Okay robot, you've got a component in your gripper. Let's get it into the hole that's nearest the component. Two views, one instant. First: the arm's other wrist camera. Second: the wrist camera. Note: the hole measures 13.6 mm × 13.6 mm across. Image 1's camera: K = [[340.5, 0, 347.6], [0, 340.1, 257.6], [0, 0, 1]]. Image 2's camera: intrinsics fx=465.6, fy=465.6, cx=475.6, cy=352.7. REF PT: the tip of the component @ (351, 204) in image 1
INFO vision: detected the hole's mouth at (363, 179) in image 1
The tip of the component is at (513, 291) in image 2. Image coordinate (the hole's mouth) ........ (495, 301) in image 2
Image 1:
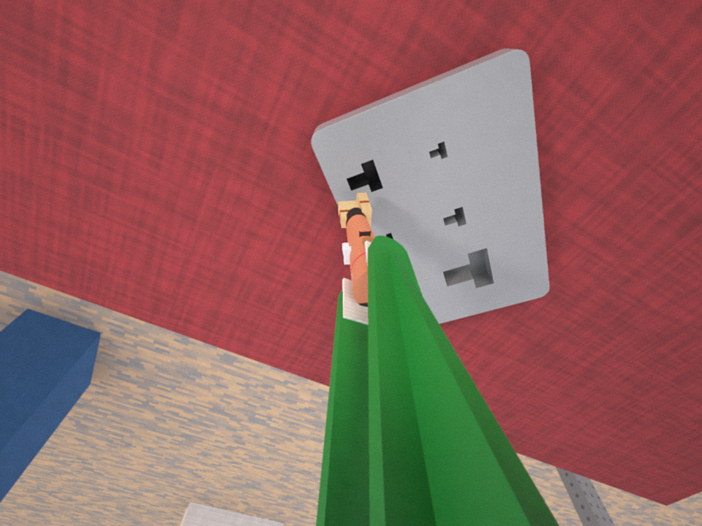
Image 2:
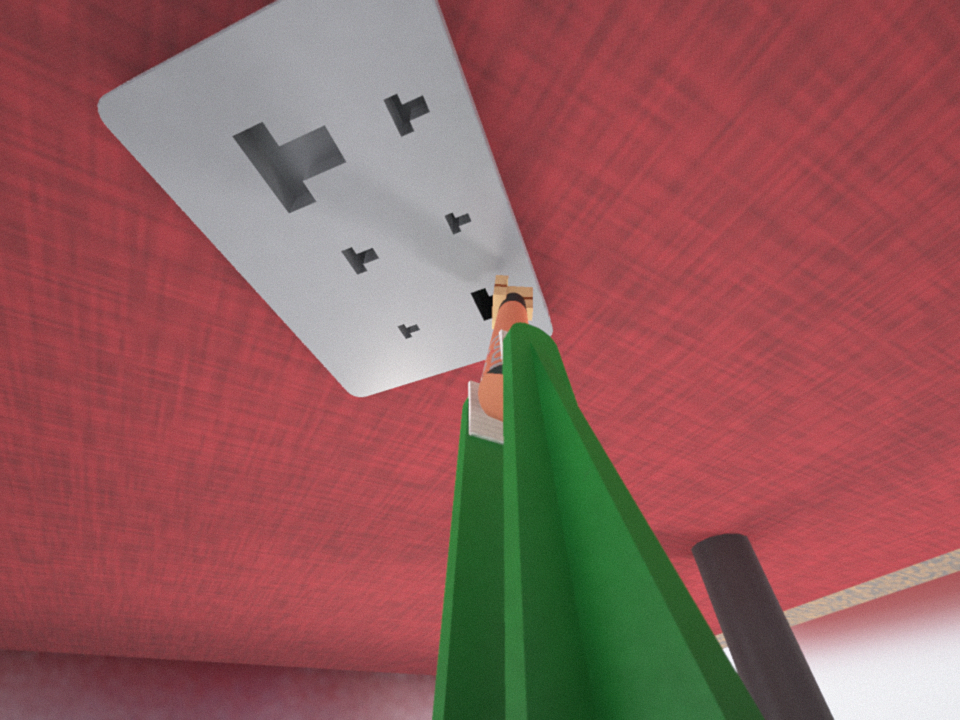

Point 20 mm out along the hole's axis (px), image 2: (501, 340)
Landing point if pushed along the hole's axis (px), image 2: (511, 279)
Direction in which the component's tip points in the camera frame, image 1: [-0.14, -0.66, 0.74]
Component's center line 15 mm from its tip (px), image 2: (512, 316)
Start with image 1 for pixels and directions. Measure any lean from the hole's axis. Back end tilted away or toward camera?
away
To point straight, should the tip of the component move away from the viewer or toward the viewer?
away
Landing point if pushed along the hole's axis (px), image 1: (351, 198)
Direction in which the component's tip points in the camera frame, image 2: [0.10, -0.59, 0.80]
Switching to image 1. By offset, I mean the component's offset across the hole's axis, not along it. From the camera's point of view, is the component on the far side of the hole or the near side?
The far side
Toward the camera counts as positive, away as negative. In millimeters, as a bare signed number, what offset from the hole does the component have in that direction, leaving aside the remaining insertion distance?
-8.8
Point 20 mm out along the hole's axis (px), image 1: (364, 197)
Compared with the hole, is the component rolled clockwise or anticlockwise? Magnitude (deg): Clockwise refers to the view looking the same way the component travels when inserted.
Clockwise, 22 deg
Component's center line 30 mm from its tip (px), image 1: (363, 249)
